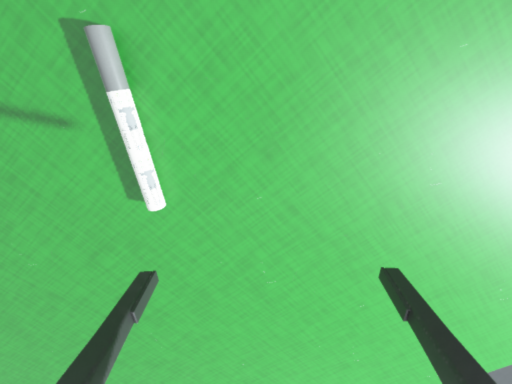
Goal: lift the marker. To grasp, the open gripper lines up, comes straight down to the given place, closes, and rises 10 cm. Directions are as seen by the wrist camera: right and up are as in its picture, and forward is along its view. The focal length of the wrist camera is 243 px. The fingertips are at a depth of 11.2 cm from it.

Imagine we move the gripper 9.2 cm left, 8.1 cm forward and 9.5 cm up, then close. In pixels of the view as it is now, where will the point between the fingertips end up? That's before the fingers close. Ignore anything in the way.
(146, 119)

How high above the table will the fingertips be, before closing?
0.7 cm

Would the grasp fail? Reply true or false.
false
